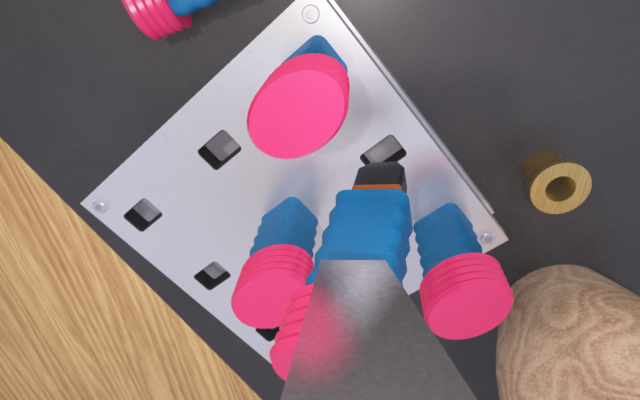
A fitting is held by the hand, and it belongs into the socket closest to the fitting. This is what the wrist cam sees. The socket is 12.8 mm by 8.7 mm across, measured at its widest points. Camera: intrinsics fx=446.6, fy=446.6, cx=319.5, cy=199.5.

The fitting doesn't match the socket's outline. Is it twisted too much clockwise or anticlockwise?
clockwise
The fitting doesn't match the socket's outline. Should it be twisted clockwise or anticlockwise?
anticlockwise
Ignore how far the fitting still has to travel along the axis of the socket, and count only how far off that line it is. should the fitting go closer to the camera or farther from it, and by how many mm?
farther from the camera, 6 mm
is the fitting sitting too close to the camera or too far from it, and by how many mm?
too close to the camera, 6 mm
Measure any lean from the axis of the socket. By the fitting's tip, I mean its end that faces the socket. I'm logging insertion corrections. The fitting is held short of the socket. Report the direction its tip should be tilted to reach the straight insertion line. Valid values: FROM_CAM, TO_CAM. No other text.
FROM_CAM
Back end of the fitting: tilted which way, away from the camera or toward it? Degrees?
Away from the camera, 9°
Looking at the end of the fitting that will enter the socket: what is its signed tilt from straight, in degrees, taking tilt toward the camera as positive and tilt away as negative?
9°
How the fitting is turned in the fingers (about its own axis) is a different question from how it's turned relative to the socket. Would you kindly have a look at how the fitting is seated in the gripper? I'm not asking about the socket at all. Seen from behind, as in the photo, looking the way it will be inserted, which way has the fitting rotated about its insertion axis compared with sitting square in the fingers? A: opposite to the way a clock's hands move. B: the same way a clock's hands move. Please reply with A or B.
A
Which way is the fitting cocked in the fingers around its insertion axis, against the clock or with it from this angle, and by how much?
Against the clock, 9°
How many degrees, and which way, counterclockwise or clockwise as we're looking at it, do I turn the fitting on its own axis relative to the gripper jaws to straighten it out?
9 degrees clockwise
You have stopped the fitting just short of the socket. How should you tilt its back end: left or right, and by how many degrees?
Right, 12°
